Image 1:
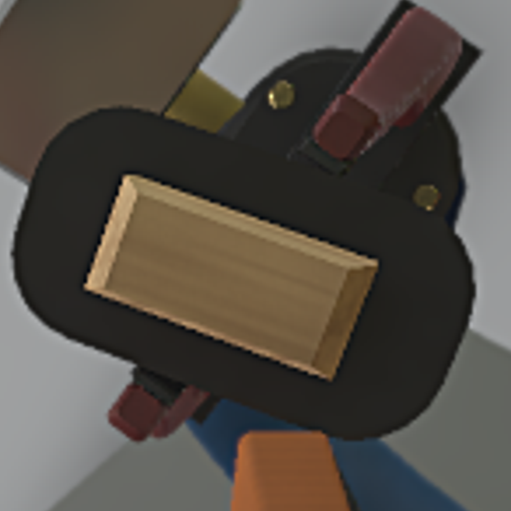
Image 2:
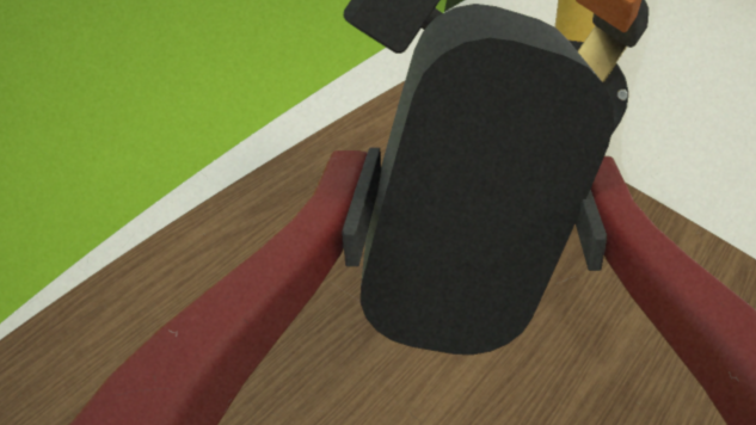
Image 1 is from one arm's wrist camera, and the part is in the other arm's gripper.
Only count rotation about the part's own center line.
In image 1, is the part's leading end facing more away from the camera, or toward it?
toward
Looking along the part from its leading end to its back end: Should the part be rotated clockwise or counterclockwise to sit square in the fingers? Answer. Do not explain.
clockwise
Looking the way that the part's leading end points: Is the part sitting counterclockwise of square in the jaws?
no
